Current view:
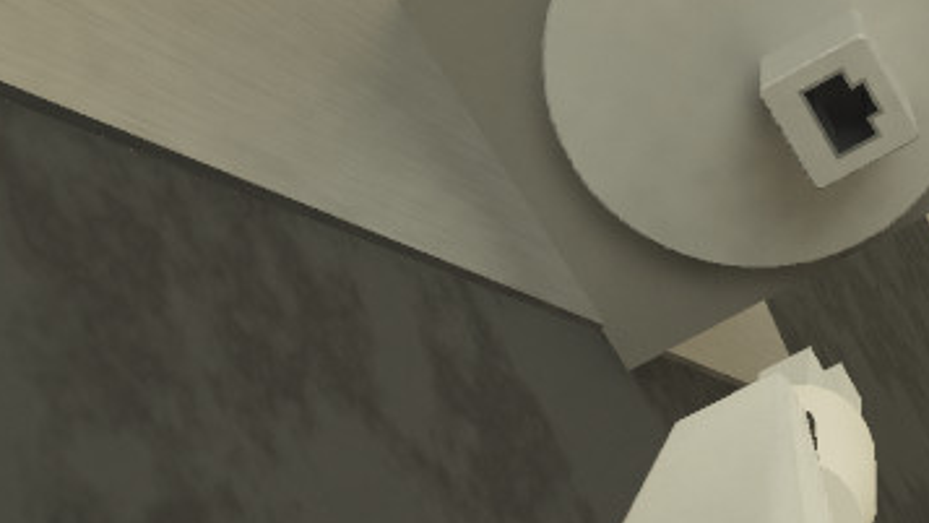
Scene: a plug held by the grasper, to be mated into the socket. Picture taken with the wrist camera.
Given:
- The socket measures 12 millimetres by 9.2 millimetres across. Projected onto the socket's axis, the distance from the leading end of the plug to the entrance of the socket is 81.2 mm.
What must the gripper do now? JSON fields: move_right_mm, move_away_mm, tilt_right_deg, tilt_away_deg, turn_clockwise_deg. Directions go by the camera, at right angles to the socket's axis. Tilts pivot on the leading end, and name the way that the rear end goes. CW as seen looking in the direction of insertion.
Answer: {"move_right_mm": 8.9, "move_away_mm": -9.6, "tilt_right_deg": 3, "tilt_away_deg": 7, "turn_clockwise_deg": 0}
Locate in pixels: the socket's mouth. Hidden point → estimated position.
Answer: (839, 113)
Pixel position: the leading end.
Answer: (808, 401)
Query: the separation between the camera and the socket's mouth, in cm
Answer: 25.5 cm
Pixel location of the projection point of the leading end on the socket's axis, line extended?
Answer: (876, 316)
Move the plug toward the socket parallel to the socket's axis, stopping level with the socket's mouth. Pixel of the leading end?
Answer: (793, 175)
